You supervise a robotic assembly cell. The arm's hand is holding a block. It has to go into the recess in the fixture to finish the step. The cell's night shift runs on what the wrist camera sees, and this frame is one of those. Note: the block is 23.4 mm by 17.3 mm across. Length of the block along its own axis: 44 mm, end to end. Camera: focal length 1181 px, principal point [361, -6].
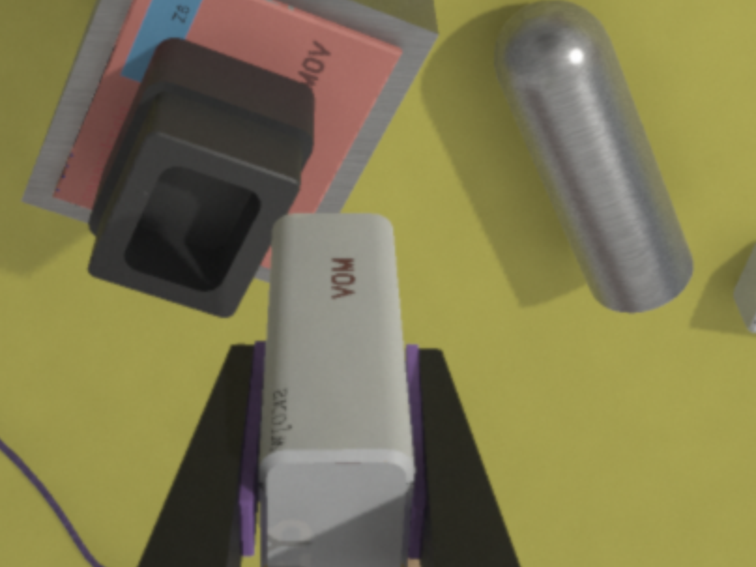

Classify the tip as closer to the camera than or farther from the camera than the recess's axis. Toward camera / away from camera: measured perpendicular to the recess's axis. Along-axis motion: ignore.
closer
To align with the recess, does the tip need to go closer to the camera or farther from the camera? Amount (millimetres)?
14 mm farther
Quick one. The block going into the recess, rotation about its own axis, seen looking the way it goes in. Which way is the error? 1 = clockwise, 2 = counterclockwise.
2
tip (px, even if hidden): [331, 274]
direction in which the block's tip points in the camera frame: [-0.03, -0.45, 0.89]
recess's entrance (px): [191, 231]
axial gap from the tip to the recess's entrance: 25 mm
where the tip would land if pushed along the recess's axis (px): [332, 172]
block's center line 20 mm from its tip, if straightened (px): [331, 377]
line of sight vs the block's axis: 40.0°
